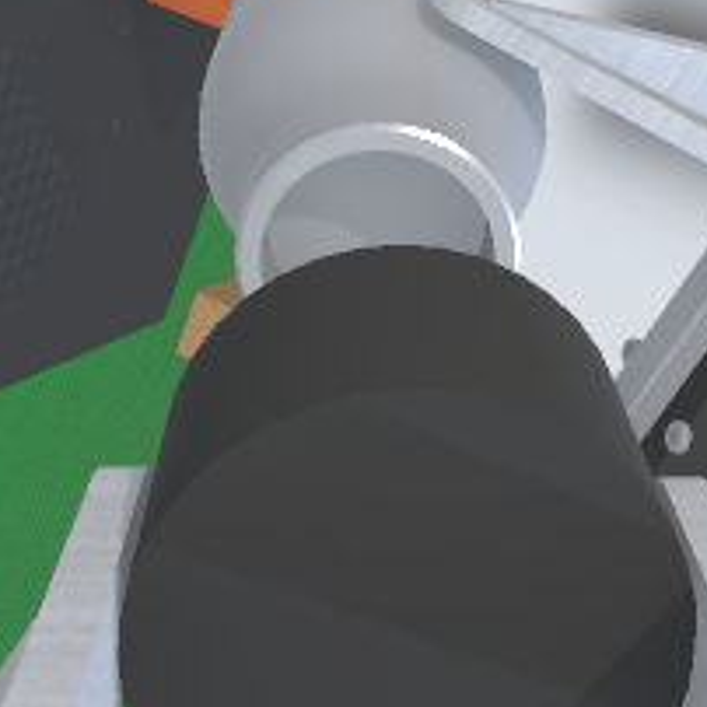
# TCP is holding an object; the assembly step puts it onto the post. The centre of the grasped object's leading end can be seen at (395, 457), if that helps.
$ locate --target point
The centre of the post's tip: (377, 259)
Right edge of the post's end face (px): (514, 253)
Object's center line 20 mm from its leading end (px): (409, 638)
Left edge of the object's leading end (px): (163, 472)
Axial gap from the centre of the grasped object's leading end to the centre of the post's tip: 41.7 mm
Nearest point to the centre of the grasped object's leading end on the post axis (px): (385, 494)

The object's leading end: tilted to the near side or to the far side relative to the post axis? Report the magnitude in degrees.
Far side, 1 deg

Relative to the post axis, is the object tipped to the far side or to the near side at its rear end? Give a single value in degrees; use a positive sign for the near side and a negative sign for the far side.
1

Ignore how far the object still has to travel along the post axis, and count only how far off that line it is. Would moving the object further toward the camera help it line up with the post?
No

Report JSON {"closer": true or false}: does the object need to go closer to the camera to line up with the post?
{"closer": false}
